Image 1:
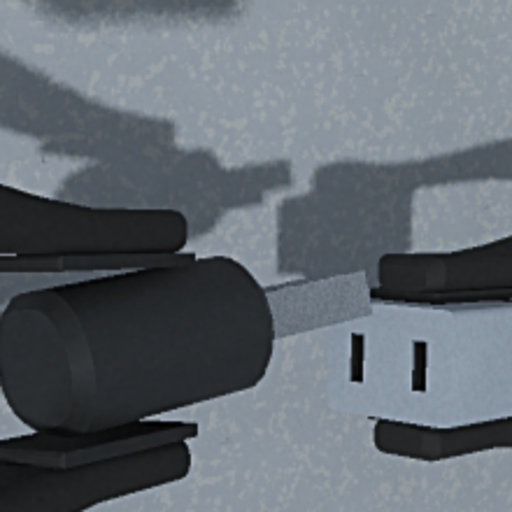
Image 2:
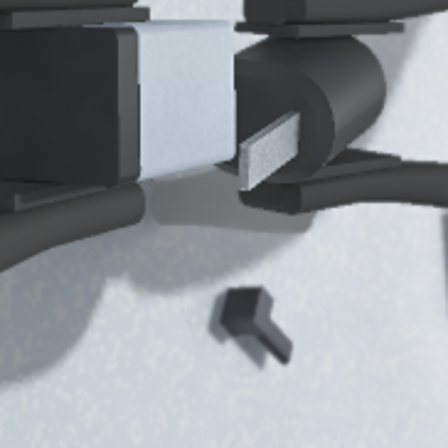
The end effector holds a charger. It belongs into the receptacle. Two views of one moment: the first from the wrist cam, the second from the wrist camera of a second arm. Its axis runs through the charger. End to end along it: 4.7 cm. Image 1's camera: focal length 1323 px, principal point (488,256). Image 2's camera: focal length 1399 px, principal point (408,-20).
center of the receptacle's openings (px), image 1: (387,362)
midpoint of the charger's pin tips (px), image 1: (339,295)
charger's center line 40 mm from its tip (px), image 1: (87,355)
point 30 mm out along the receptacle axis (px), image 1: (236,380)
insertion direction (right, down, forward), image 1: [0.61, -0.02, 0.79]
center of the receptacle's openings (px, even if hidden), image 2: (149,88)
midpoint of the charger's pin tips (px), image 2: (199,161)
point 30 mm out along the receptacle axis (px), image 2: (268,72)
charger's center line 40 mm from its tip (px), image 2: (306,91)
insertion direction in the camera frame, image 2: [-0.41, 0.01, -0.91]
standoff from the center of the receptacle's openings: 10.9 mm
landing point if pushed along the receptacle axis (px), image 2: (152,171)
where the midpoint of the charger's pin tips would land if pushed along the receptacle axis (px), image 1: (390,292)
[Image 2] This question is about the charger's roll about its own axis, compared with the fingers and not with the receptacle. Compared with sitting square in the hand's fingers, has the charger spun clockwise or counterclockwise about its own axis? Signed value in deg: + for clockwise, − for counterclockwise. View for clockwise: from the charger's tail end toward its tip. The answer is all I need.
-5
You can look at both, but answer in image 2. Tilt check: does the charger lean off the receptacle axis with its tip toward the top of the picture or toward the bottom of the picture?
down
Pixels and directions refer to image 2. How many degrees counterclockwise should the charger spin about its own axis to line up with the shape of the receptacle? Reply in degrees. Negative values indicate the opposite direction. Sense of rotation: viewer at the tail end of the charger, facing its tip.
-8
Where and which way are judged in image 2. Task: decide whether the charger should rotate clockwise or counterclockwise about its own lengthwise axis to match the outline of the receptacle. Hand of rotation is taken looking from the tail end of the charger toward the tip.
clockwise
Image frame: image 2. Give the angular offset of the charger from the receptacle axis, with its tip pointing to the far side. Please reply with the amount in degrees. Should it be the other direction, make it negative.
-5
